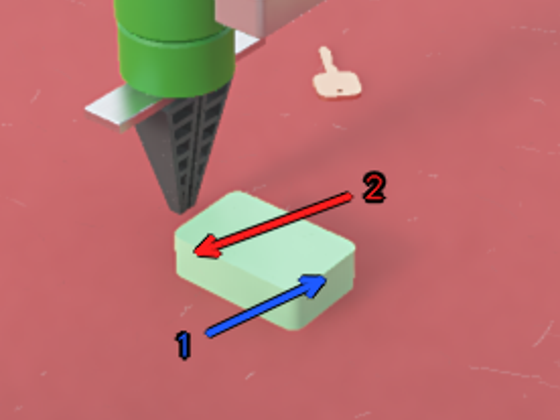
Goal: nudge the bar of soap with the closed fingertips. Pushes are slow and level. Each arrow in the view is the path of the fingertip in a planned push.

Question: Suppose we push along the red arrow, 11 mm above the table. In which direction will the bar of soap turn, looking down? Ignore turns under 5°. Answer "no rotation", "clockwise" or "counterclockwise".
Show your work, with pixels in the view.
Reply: The push goes from (348, 196) to (199, 251).
In the view, it goes mostly left.
The center of mass is at (264, 259).
The push's line passes above the center of mass.
Pushing left, above the center of mass, turns it counterclockwise.
Answer: counterclockwise
